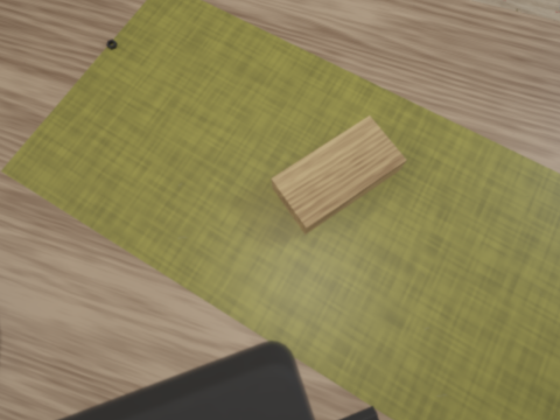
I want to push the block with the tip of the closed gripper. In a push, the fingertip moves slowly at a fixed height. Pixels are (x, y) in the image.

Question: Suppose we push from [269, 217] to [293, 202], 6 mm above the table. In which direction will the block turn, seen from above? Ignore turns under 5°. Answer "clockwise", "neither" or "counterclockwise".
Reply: neither
